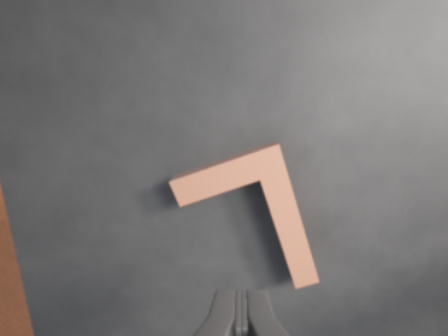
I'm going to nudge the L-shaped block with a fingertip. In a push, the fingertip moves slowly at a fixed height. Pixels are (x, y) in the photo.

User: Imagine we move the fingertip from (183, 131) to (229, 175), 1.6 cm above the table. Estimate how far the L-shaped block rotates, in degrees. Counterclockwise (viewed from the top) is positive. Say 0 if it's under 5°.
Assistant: 0
